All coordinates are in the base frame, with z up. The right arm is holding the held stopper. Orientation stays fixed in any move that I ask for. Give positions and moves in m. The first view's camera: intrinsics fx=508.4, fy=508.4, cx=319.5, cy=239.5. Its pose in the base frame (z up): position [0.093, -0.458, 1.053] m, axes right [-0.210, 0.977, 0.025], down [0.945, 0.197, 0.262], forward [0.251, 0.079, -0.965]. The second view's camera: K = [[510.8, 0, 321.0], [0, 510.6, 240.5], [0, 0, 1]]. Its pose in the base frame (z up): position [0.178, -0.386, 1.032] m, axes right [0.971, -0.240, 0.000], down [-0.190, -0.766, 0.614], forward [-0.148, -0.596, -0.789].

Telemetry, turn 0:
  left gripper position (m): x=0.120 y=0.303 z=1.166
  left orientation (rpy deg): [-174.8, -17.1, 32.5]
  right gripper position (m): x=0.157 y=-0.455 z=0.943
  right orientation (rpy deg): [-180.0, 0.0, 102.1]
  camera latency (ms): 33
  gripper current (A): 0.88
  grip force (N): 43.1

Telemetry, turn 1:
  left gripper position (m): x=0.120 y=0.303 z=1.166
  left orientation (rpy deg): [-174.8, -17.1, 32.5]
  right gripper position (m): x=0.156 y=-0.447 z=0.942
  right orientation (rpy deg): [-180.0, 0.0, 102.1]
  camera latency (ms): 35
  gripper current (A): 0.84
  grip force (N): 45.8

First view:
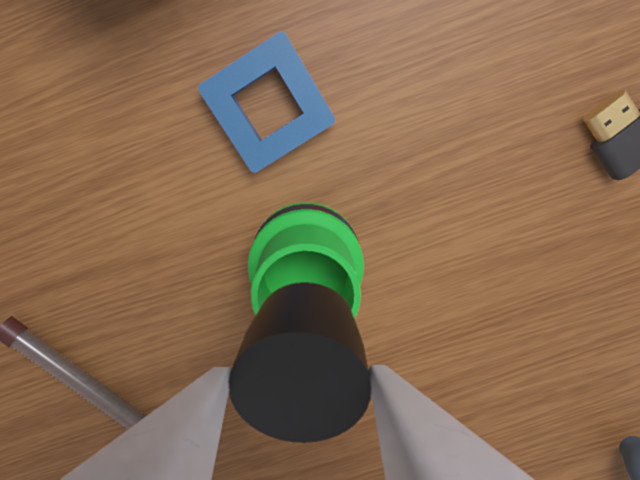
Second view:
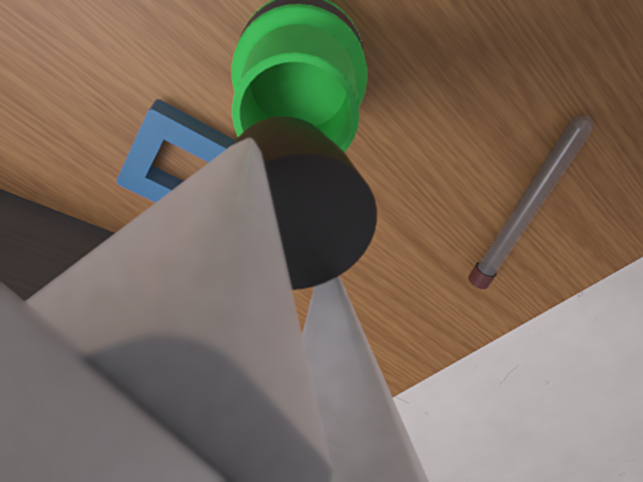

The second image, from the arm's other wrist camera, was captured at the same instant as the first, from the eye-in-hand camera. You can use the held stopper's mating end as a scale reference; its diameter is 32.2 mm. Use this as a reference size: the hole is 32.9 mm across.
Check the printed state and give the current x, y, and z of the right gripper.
x=0.156 y=-0.447 z=0.942
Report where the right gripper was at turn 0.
x=0.157 y=-0.455 z=0.943
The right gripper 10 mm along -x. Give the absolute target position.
x=0.146 y=-0.447 z=0.942
